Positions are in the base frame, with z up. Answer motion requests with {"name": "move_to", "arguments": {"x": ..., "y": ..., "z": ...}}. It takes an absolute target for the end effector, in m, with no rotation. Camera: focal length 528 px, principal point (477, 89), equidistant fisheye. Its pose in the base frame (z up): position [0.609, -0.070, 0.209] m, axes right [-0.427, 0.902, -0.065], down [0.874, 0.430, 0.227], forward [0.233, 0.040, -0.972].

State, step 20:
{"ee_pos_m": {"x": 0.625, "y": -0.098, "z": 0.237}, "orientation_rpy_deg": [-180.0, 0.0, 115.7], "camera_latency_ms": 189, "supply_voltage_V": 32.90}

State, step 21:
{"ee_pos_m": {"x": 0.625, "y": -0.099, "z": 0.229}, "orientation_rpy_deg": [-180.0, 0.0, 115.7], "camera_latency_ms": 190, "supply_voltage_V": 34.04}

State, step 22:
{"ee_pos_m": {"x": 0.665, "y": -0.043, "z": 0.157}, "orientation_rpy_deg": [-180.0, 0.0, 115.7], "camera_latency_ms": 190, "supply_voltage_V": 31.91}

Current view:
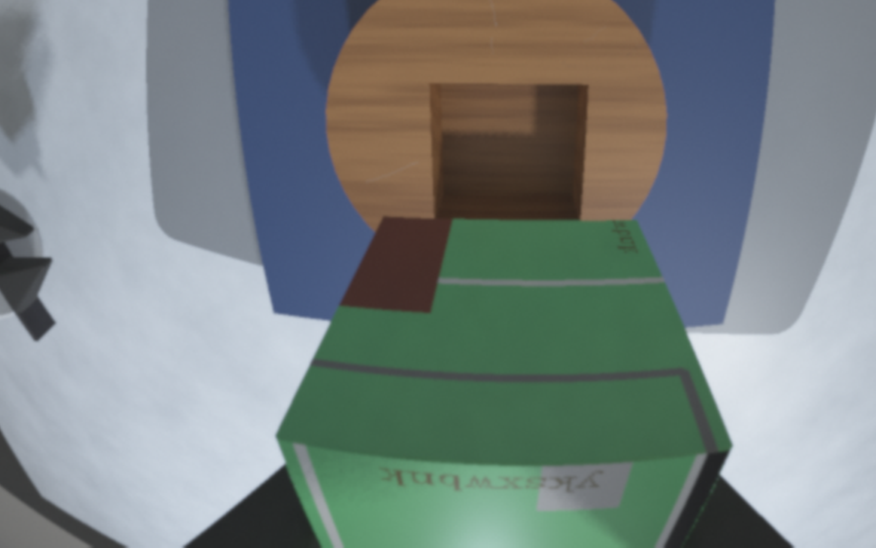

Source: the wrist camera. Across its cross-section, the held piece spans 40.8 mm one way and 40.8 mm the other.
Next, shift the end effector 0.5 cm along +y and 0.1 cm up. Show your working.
Now at {"x": 0.665, "y": -0.043, "z": 0.157}
Move by {"x": 0.000, "y": 0.005, "z": 0.001}
x: 0.665 + 0.000 = 0.665
y: -0.043 + 0.005 = -0.038
z: 0.157 + 0.001 = 0.158
Final answer: {"name": "move_to", "arguments": {"x": 0.665, "y": -0.038, "z": 0.158}}

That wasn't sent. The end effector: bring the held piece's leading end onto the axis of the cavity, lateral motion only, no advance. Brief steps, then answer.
Now at {"x": 0.665, "y": -0.043, "z": 0.157}
Move by {"x": -0.001, "y": -0.002, "z": 0.000}
x: 0.665 - 0.001 = 0.664
y: -0.043 - 0.002 = -0.045
z: 0.157 + 0.000 = 0.157
Final answer: {"name": "move_to", "arguments": {"x": 0.664, "y": -0.045, "z": 0.157}}

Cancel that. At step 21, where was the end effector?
{"x": 0.625, "y": -0.099, "z": 0.229}

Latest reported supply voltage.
31.91 V
